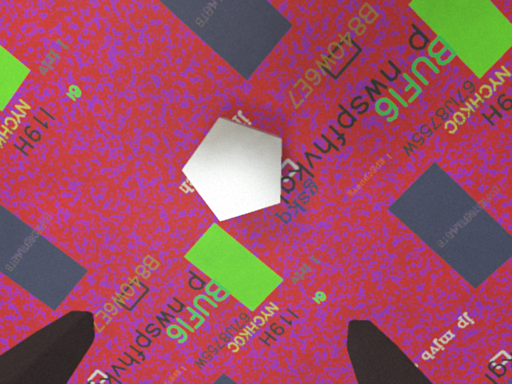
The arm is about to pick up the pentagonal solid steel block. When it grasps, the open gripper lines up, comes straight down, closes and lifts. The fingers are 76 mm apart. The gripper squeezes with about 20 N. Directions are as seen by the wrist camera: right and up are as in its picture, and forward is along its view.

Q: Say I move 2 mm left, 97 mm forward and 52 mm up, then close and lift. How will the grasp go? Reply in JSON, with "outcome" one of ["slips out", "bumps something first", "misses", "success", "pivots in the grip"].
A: {"outcome": "success"}

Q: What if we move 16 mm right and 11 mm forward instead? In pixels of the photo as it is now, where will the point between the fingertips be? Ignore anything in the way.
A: (271, 316)

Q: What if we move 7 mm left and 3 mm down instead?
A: (198, 339)

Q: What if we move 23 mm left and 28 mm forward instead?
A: (168, 300)

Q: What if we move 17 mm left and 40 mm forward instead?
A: (189, 291)

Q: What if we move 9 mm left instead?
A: (189, 329)

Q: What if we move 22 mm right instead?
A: (295, 329)

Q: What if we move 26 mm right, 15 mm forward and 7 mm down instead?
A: (301, 334)

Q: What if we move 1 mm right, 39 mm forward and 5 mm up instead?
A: (233, 279)
